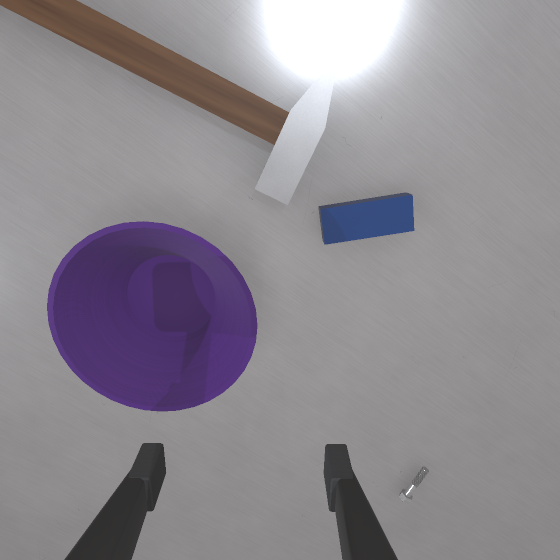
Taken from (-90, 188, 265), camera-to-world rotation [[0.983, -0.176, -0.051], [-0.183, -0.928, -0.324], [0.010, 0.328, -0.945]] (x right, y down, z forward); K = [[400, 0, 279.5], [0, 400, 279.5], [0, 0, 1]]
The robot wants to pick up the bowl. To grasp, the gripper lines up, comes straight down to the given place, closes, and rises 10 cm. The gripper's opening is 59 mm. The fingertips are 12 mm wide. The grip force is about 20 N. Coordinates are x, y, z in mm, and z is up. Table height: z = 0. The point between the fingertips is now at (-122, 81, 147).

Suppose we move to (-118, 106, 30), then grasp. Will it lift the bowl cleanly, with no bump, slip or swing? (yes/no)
no

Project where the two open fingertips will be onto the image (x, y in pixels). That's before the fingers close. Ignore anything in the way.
(209, 285) and (304, 286)

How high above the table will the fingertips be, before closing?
30 mm
